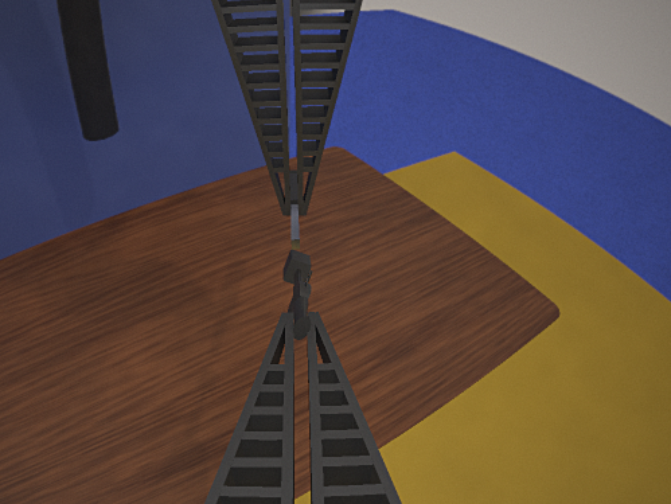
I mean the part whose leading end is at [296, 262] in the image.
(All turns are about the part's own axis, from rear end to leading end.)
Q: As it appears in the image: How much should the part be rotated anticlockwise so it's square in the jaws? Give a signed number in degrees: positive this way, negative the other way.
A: 21
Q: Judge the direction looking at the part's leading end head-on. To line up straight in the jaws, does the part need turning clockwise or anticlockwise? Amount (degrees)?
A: clockwise, 21 degrees
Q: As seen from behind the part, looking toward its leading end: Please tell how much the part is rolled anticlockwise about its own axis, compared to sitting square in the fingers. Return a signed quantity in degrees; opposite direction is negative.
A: -21
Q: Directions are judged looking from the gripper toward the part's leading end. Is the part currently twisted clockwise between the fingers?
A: yes
